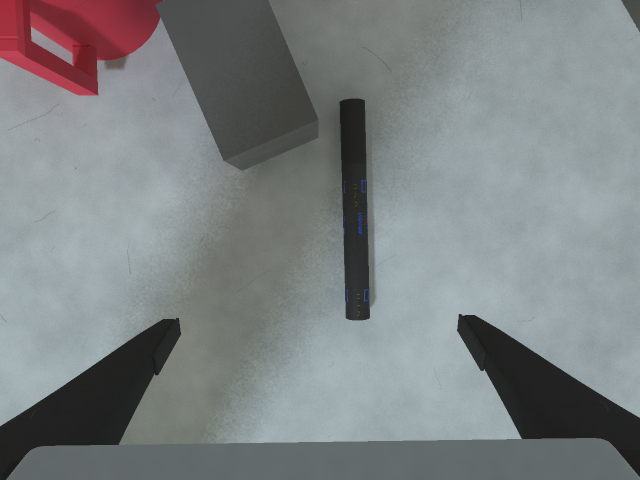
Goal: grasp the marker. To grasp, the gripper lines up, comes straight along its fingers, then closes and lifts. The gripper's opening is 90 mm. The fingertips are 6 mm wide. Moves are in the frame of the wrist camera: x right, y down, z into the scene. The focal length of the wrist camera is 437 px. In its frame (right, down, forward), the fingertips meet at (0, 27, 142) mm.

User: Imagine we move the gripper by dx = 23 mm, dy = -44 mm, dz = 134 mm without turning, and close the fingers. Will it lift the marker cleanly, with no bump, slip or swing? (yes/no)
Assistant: no
